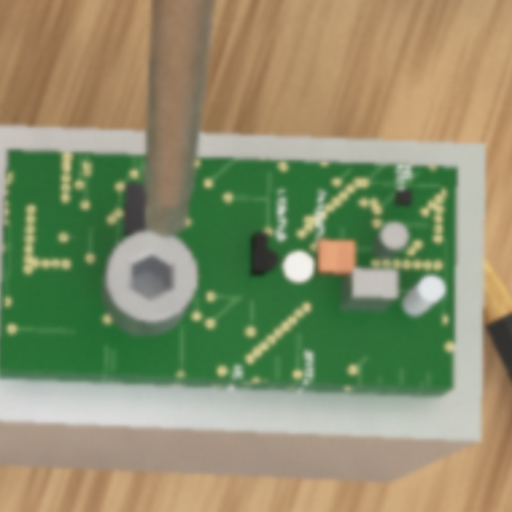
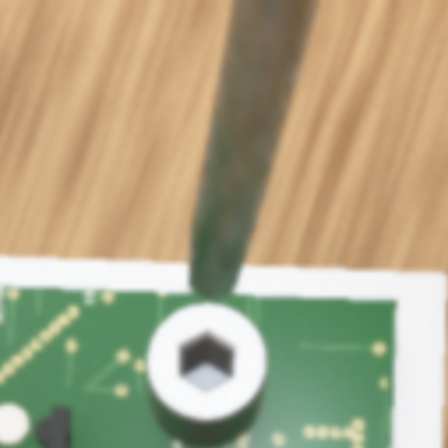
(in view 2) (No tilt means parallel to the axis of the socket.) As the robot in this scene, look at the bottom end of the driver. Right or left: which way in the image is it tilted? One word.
left
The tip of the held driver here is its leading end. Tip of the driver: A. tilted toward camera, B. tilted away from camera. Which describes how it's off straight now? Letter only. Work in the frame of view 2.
B
